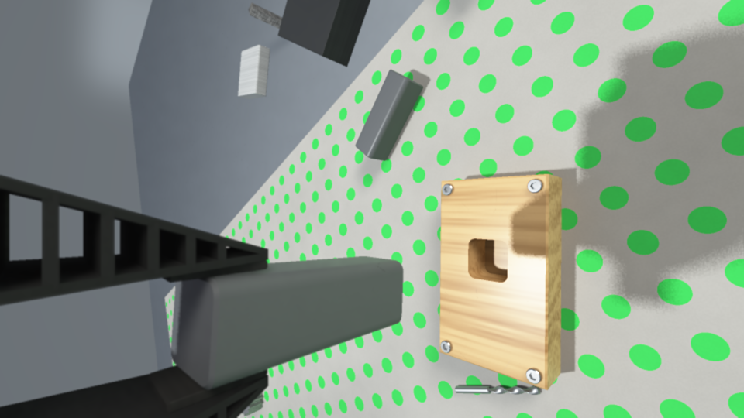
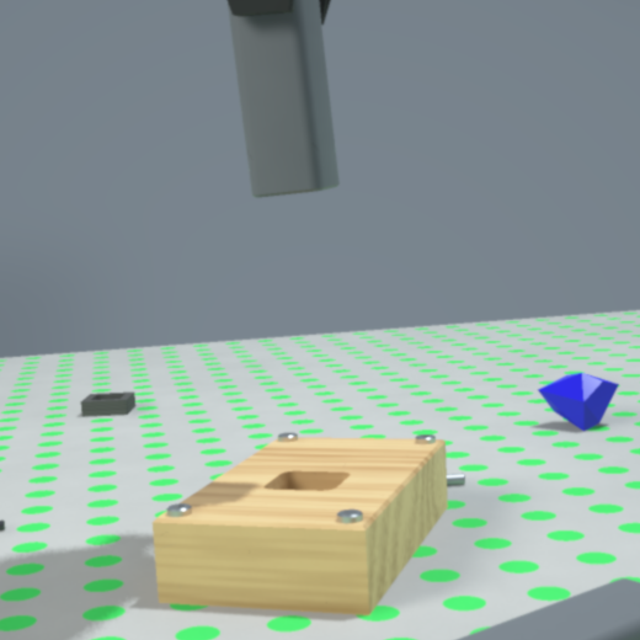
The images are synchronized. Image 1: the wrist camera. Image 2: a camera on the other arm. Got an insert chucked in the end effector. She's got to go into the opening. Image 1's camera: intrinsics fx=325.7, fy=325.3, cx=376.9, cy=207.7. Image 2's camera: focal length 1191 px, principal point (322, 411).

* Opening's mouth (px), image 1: (487, 259)
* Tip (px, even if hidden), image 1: (379, 288)
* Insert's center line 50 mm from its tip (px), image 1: (238, 316)
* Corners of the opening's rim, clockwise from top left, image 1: (468, 238), (507, 240), (507, 283), (468, 277)
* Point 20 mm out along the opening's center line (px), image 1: (468, 264)
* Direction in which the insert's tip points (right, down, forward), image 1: [0.64, 0.06, 0.76]
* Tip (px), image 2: (296, 192)
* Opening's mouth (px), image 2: (307, 480)
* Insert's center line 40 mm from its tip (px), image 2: (278, 43)
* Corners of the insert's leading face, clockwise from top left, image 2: (252, 198), (275, 193), (339, 186), (319, 191)
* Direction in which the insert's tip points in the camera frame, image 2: [0.12, 0.97, 0.22]
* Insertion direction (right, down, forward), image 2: [0.05, 0.98, 0.19]
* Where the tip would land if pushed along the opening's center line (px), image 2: (312, 479)
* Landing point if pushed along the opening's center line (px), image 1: (485, 262)
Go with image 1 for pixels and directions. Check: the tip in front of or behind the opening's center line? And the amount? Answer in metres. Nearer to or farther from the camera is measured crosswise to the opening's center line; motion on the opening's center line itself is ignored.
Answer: Behind, 0.0014 m
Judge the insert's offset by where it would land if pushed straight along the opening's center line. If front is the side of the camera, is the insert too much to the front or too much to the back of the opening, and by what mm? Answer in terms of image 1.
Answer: Too much to the back, 1.4 mm.
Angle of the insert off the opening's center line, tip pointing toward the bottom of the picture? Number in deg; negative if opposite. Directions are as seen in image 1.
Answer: 1.6
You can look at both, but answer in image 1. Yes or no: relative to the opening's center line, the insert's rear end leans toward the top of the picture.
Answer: Yes
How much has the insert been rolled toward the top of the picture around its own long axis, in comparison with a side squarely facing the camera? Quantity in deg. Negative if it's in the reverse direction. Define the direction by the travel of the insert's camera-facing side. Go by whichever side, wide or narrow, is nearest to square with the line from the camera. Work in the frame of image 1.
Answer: -17.3
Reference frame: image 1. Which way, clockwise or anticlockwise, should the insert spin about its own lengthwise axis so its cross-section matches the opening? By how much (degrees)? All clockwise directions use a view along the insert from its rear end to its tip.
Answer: Clockwise, 0.1 degrees
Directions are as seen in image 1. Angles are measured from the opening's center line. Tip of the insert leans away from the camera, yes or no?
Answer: Yes
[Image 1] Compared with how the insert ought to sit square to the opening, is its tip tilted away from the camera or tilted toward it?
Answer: Away from the camera
